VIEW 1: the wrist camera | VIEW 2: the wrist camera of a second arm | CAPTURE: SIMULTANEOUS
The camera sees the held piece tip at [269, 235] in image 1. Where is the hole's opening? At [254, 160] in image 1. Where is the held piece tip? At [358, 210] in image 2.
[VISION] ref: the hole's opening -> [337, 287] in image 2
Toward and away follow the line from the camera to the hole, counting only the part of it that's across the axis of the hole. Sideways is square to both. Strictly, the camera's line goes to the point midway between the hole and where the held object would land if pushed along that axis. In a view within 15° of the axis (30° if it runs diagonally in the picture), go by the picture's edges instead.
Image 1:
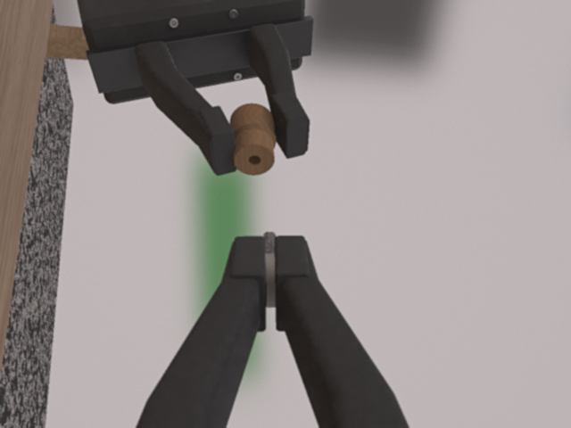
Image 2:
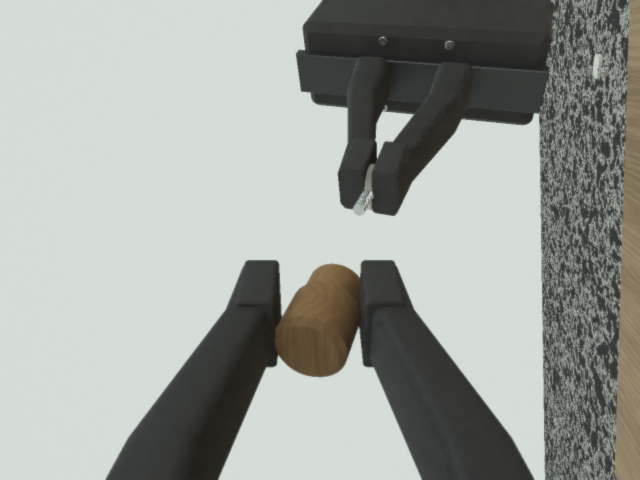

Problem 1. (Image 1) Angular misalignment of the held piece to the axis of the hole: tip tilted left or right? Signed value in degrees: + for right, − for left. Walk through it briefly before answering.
Tip at [269, 235]
20 mm back along its center line: [270, 278]
If it were straight, that would be at [273, 279]
The difference has a component of 3.1 px left
At about 2.93 px/mm, that's 3.1 / 2.93 = 1.1 mm
Its back end leans asin(1.1 / 20) = 3° that way, so its tip points right
Answer: 3
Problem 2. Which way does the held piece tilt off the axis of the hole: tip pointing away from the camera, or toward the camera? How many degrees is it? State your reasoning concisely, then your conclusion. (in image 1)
If it were straight, the held piece would be seen about 50° from end-on
It's seen about 47° from end-on
Its back end leans 50 - 47 = 3° toward the camera, so its tip points away from the camera
Answer: Away, 3 degrees
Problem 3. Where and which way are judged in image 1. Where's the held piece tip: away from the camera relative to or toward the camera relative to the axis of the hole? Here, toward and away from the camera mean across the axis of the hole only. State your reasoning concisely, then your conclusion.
Image 1: tip at [269, 235], hole at [254, 160]
Image 2: tip at [358, 210], hole at [337, 287]
Let g be the gap along the axis, d the offset away from image 1's camera, and s the offset to the right in image 1
s ≈ 4.0 mm
In image 1 it looks 27.9 mm out along the axis: 0.65 g + 0.76 d - 0.01 s = 27.9
In image 2 it looks 31.3 mm out along the axis: 0.62 g - 0.75 d - 0.23 s = 31.3
Solving: g = 47.4 mm, d = -3.8 mm
Answer: Toward
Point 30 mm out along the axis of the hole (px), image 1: [257, 208]
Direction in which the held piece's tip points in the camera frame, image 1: [-0.03, -0.70, 0.72]
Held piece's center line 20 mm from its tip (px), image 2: [371, 188]
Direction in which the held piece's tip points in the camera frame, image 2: [-0.34, 0.52, -0.79]
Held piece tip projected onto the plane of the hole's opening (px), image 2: [325, 275]
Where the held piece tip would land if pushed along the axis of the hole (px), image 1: [262, 153]
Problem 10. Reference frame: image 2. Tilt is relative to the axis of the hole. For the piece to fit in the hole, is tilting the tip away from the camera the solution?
No
